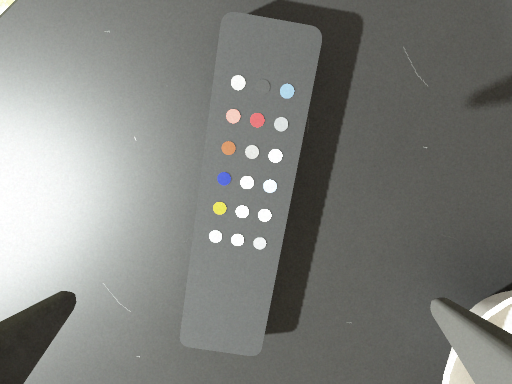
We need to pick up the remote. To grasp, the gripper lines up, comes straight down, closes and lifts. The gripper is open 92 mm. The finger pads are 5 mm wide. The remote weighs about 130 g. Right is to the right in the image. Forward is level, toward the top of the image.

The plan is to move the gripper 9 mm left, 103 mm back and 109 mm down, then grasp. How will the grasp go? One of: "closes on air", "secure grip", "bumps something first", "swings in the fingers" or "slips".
closes on air

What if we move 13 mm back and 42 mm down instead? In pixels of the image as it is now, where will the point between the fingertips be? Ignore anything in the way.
[254, 274]

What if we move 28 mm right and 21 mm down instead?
[344, 266]

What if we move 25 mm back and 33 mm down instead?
[254, 315]

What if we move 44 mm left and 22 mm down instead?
[117, 264]

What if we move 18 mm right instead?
[323, 301]

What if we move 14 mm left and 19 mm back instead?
[200, 363]
